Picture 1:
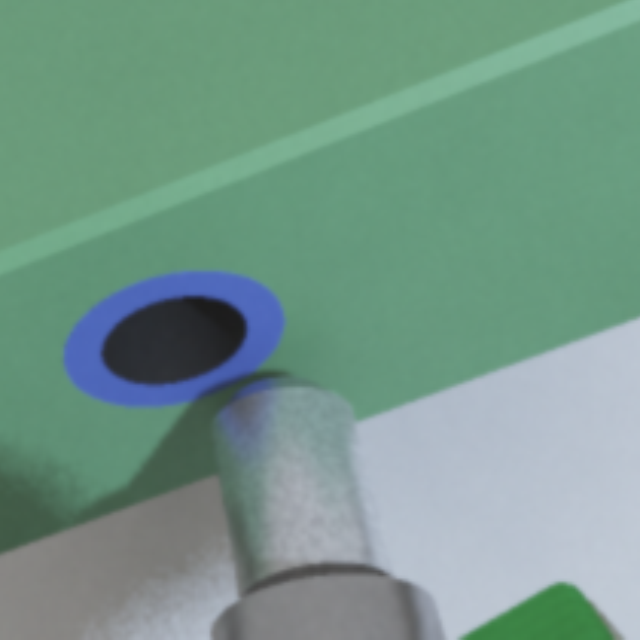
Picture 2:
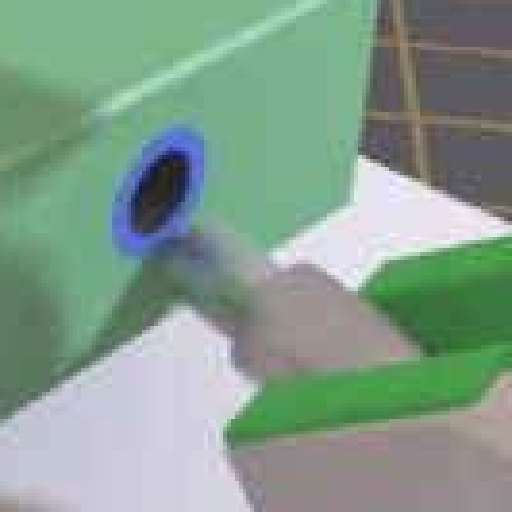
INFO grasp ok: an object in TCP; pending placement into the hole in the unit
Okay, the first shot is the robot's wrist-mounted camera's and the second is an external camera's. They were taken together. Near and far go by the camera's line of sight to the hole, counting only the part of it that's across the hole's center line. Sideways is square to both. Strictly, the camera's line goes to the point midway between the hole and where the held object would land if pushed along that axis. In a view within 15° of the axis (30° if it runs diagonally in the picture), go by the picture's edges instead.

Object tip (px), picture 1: (277, 402)
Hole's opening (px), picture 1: (174, 341)
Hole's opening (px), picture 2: (160, 192)
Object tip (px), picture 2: (189, 252)
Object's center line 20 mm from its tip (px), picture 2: (320, 351)
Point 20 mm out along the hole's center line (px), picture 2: (306, 278)
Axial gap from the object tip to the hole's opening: 2 mm
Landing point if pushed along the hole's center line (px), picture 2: (178, 246)
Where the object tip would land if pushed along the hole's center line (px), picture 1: (271, 381)
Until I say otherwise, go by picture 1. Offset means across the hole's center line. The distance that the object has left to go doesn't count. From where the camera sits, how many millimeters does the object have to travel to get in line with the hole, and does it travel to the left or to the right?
6 mm, to the left
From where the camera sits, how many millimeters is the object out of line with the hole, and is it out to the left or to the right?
6 mm, to the right
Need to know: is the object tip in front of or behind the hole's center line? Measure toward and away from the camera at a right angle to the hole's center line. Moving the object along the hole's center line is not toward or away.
Behind
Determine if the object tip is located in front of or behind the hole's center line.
Behind
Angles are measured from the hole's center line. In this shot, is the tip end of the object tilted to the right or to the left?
It's tilted to the right.
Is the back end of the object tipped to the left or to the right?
left
